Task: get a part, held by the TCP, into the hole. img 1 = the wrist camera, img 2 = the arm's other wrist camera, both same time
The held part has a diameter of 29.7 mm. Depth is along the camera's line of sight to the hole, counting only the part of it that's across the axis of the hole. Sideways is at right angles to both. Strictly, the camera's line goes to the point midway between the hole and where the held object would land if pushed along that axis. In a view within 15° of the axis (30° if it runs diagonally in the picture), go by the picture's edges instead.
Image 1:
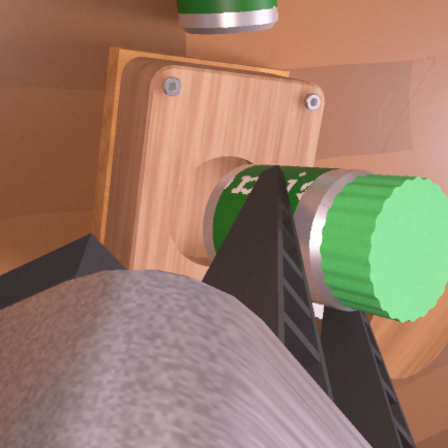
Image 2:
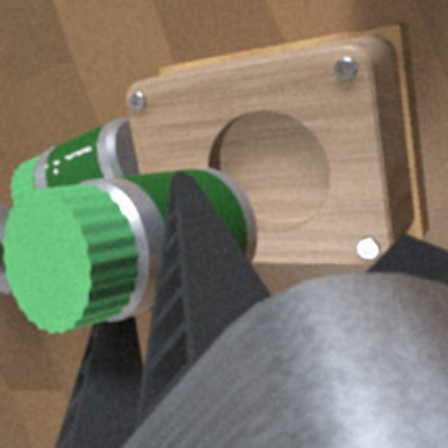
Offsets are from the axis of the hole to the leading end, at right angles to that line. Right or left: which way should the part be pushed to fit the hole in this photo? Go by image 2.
It should be pushed to the right.

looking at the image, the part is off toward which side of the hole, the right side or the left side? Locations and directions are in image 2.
the left side

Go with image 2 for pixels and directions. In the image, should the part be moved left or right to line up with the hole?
Right

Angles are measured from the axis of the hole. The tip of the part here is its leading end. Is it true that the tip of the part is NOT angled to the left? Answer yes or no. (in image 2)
yes

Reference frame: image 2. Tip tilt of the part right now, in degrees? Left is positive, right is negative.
-14°

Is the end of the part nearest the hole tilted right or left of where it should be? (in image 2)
right

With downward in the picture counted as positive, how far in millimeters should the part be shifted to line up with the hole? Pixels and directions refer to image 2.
-7.8 mm

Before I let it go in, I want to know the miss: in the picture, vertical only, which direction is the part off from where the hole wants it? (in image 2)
Down

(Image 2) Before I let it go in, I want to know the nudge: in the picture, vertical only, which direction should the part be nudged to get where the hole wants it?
Up

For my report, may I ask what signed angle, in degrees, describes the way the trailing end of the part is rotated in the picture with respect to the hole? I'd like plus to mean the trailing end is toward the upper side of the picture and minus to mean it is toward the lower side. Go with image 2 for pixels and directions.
+8°

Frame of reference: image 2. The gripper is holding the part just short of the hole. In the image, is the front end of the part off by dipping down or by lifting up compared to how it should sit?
down
